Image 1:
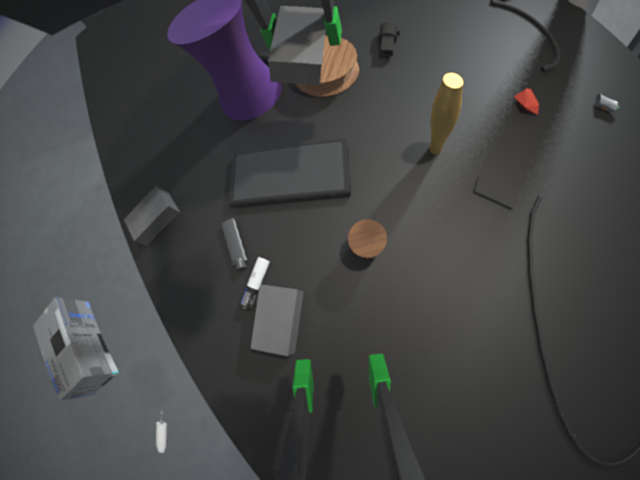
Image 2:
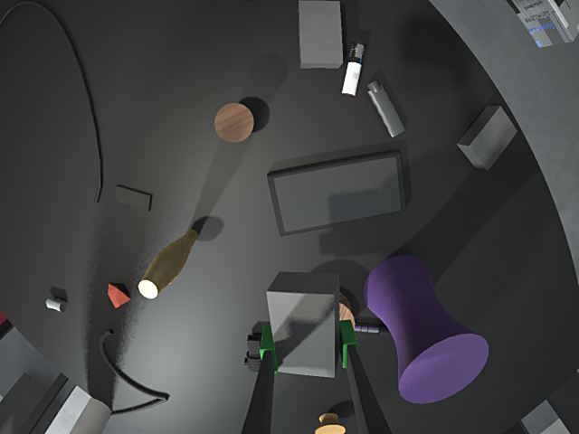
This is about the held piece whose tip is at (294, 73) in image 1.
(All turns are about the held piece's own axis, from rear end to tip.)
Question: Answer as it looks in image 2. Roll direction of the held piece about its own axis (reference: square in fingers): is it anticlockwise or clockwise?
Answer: Clockwise

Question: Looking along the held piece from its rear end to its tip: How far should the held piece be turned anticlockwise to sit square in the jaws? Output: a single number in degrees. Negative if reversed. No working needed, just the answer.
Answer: -14
